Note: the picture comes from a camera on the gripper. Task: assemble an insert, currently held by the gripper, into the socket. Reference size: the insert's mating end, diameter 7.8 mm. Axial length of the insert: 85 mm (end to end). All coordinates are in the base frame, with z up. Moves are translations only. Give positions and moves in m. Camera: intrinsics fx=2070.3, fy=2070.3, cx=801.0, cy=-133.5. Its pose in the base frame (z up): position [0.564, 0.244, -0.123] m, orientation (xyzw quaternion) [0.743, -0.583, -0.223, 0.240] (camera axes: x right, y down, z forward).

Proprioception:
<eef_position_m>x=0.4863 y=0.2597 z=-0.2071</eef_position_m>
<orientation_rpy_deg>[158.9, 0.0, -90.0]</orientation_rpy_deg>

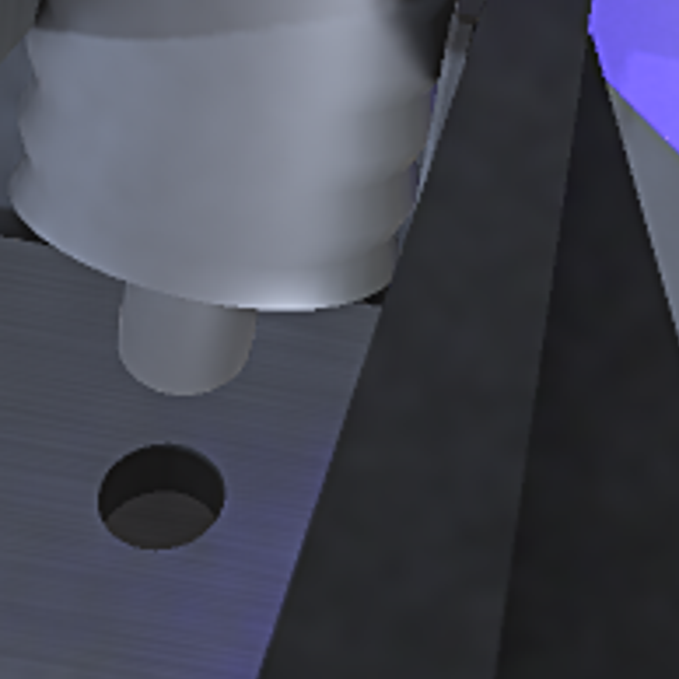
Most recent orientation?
[158.9, 0.0, -90.0]
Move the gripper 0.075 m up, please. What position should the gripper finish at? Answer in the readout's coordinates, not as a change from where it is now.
x=0.4863 y=0.2597 z=-0.1321
